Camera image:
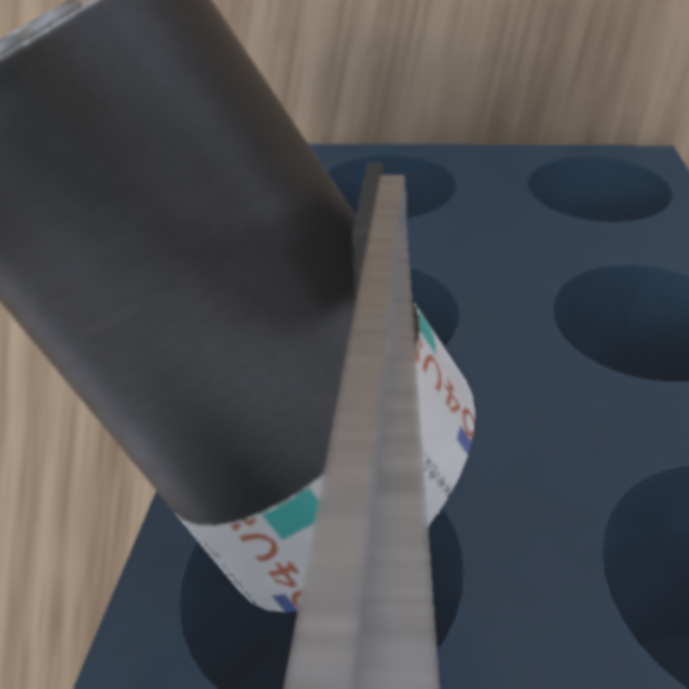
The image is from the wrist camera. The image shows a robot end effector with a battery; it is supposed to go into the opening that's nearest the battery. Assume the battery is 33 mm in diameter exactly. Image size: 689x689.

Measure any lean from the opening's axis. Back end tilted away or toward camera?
away
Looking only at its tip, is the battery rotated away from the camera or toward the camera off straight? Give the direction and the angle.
Toward the camera, 5°
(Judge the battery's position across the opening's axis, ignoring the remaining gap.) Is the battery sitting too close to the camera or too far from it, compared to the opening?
Too close
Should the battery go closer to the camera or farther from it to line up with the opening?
Farther
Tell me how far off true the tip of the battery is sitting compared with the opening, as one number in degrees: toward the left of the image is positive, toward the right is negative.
-29°
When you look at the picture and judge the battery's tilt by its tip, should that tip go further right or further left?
The tip should go further left.
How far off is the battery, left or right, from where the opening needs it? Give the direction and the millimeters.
3.9 mm right
